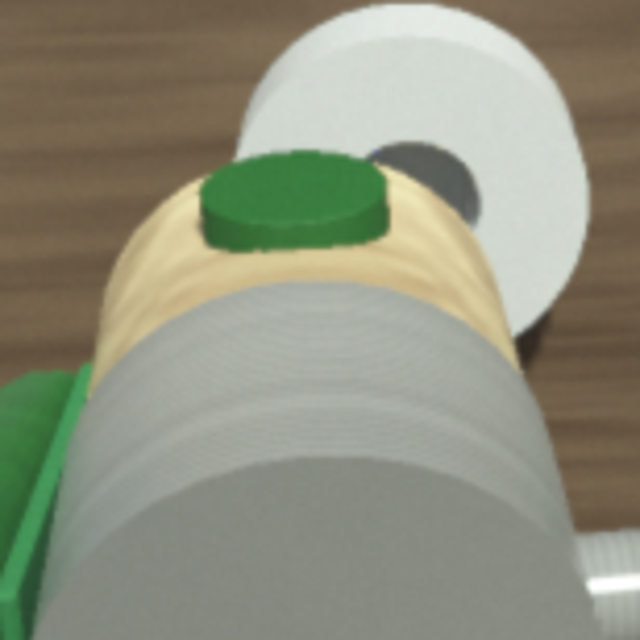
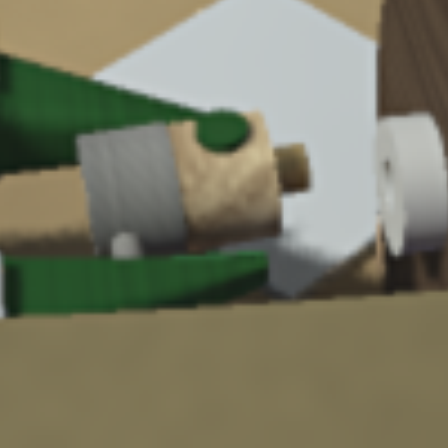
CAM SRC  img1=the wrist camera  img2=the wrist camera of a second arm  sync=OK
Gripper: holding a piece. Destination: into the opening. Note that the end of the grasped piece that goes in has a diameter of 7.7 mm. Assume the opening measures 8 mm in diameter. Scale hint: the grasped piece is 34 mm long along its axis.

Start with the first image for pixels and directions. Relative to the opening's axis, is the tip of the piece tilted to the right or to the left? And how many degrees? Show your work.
Tip at [304, 284]
20 mm back along its center line: [313, 490]
If it were straight, that would be at [287, 475]
The difference has a component of 26.4 px to the right
At about 23.83 px/mm, that's 26.4 / 23.83 = 1.1 mm
Its tail end leans asin(1.1 / 20) = 3° that way, so its tip points to the left
=> left, 3 degrees
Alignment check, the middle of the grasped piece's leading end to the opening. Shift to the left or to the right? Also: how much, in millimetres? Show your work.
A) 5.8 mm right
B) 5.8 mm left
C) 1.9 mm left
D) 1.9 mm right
Tip at [304, 284], opening at [411, 208]
Gap along the axis ≈ 11.8 mm
Pushed straight in, it lands at [311, 202]
Its miss has a component of 100.1 px to the left
Scale that way ≈ 17.25 px/mm
Offset = 100.1 / 17.25 = 5.8 mm
=> A
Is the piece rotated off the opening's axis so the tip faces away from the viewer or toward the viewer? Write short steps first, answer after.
If it were straight, the piece would be seen about 24° from end-on
It's seen about 26° from end-on
Its tail end leans 26 - 24 = 2° away from the viewer, so its tip points toward the viewer
=> toward
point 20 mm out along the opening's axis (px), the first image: [418, 358]
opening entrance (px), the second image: [388, 186]
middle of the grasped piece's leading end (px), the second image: [306, 166]
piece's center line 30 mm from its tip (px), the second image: [113, 198]
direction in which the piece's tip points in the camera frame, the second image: [0.98, -0.15, 0.16]
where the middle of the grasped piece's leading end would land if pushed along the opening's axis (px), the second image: [381, 158]
